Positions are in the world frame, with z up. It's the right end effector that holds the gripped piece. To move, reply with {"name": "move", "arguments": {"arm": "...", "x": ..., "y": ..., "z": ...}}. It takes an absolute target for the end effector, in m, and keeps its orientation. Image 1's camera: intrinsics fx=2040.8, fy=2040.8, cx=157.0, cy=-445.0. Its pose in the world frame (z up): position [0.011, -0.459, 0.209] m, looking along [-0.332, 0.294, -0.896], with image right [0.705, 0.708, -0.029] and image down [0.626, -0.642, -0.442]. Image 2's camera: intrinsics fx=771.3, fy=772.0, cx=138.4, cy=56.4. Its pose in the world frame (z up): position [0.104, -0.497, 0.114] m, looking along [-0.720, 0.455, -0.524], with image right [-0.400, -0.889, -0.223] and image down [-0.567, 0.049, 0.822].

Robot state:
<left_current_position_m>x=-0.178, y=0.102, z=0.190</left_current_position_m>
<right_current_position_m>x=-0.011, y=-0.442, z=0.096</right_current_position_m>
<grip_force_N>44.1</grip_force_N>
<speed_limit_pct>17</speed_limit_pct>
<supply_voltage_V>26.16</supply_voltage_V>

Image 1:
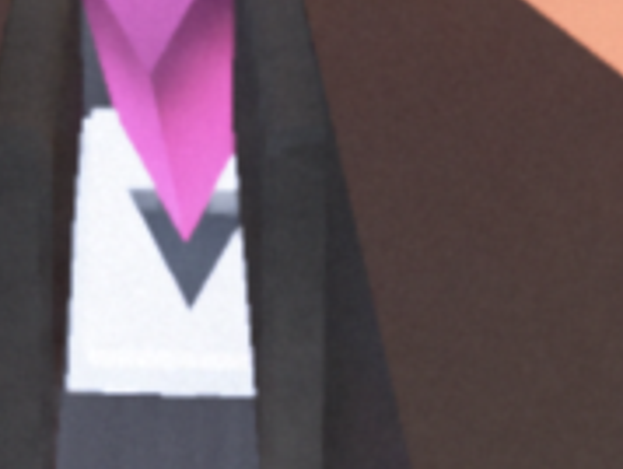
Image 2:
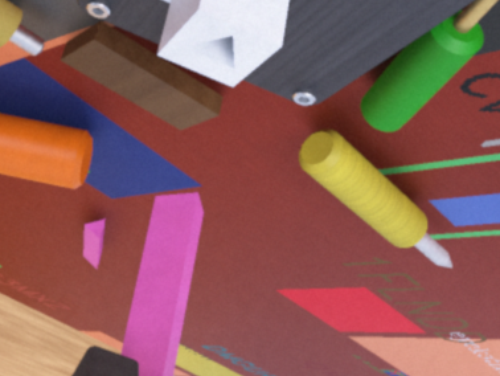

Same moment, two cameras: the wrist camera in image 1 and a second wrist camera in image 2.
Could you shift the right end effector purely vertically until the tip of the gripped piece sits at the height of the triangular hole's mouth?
{"name": "move", "arguments": {"arm": "right", "x": -0.011, "y": -0.442, "z": 0.065}}
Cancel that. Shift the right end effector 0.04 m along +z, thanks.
{"name": "move", "arguments": {"arm": "right", "x": -0.011, "y": -0.442, "z": 0.136}}
